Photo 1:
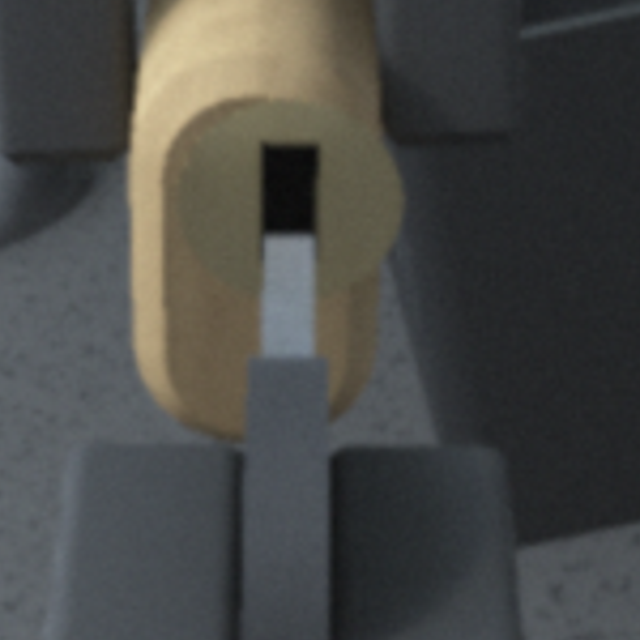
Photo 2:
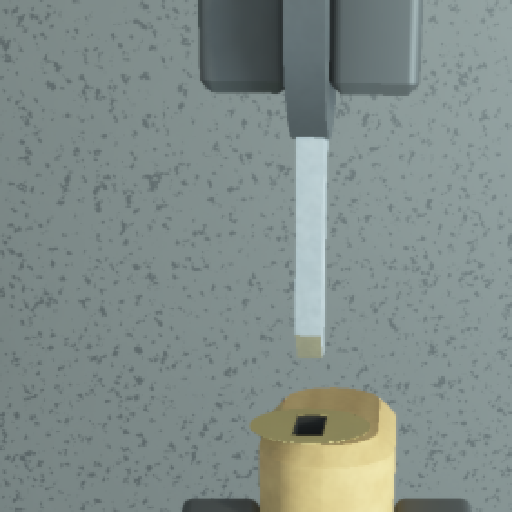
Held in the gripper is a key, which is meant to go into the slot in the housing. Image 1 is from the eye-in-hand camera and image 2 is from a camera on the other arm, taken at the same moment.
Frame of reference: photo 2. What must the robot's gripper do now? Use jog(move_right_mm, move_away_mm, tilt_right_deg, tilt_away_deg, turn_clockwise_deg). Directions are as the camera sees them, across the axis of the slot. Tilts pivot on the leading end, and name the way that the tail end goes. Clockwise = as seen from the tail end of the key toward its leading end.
jog(0.0, 0.0, 0, 0, 0)
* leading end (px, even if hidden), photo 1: x=288, y=267
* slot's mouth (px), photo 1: x=289, y=202
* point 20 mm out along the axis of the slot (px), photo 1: x=287, y=380
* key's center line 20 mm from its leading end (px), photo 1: x=286, y=460
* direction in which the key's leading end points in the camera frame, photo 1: [-0.01, -0.57, 0.82]
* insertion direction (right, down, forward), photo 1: [-0.01, -0.57, 0.82]
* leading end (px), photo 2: x=310, y=355
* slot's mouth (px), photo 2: x=309, y=425
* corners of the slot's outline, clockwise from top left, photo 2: x=297, y=414, x=327, y=415, x=323, y=436, x=291, y=435
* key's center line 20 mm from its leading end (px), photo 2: x=312, y=160
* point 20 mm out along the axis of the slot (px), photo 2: x=311, y=239
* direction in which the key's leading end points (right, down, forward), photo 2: [-0.01, 0.93, 0.38]
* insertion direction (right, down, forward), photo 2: [-0.01, 0.93, 0.38]
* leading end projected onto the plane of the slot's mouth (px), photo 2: x=309, y=425
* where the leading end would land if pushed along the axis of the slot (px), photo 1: x=289, y=202
